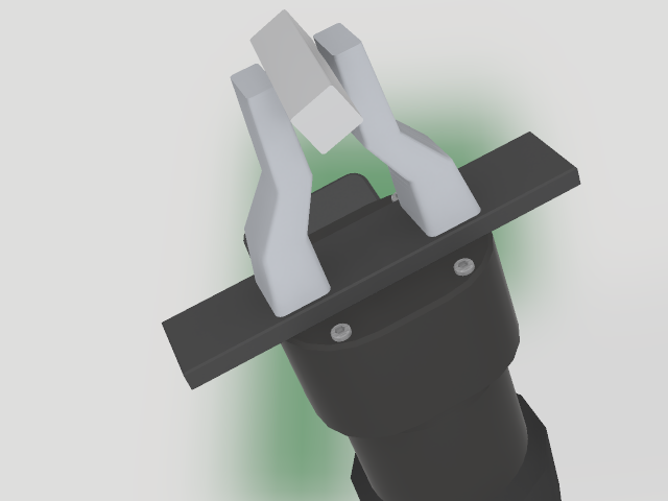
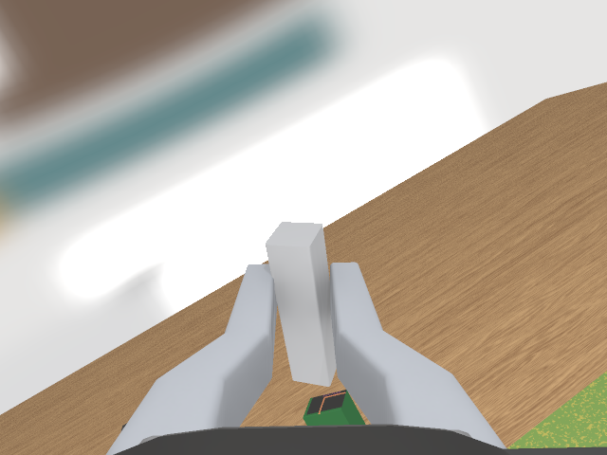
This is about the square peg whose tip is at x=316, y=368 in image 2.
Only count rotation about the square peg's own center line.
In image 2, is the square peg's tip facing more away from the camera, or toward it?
away

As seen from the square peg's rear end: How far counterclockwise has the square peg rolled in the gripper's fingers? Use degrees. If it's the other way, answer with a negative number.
-20

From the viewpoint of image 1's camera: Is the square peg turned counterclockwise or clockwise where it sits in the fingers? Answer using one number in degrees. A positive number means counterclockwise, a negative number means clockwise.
20

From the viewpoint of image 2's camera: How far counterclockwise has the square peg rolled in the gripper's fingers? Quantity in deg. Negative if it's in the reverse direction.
-20
